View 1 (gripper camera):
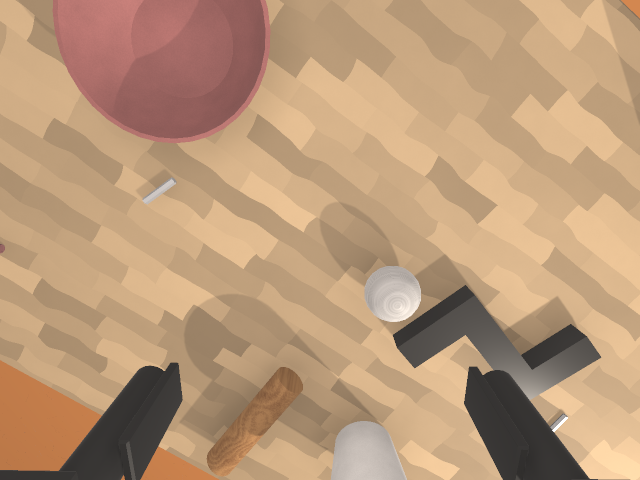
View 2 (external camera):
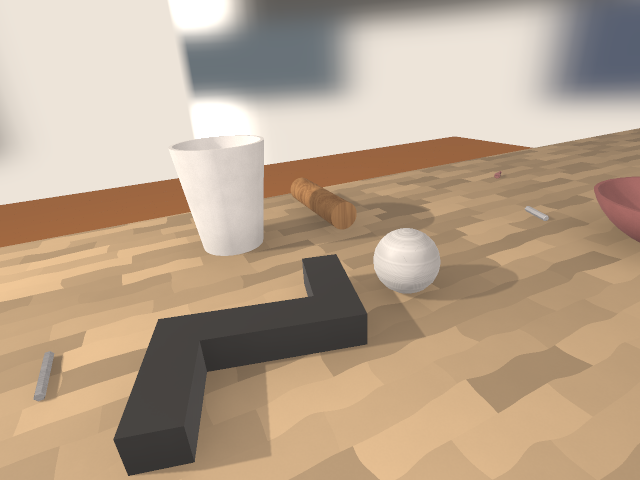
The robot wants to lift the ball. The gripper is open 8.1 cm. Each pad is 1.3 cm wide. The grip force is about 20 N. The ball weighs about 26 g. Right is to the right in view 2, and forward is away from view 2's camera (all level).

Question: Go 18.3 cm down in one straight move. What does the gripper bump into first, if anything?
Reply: Nothing
